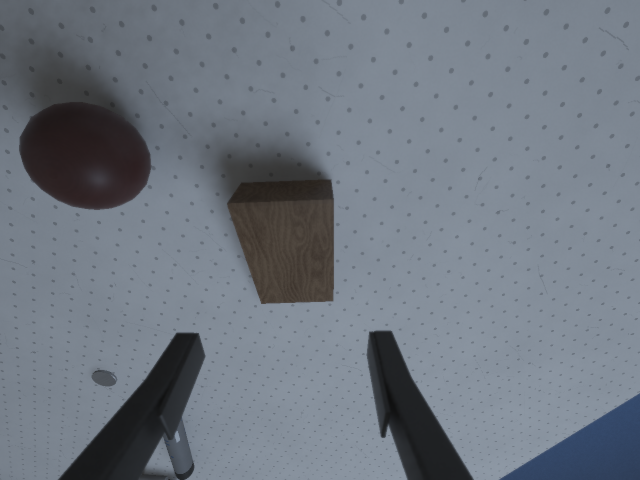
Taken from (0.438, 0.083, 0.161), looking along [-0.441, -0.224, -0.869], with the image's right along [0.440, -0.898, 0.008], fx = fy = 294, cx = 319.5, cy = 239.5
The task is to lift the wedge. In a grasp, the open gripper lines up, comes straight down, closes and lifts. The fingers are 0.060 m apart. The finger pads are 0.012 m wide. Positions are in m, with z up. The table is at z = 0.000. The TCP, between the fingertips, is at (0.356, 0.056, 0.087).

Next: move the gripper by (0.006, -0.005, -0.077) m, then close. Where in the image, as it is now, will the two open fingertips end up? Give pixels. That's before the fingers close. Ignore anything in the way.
(258, 234) and (360, 233)

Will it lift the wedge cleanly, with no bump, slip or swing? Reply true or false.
false

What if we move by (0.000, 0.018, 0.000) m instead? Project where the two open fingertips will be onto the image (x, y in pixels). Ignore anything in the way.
(150, 329) and (322, 327)

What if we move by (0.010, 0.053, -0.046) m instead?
(124, 211) and (260, 211)
